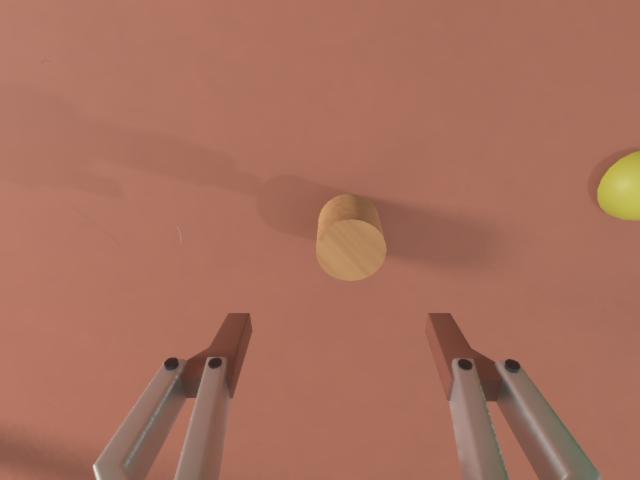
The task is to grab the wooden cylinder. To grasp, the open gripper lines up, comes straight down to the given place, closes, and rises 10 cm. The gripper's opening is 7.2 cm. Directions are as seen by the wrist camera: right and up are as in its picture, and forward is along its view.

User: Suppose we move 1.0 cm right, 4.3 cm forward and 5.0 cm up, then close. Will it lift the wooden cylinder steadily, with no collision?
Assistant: No
